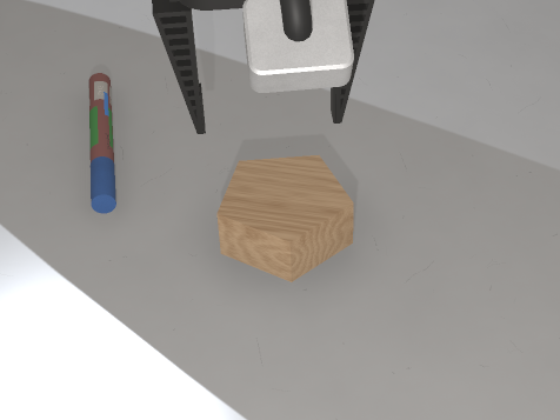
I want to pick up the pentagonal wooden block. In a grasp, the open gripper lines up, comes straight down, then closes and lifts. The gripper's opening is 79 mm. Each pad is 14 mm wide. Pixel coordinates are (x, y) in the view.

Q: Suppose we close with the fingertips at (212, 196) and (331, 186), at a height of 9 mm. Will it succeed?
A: Yes.
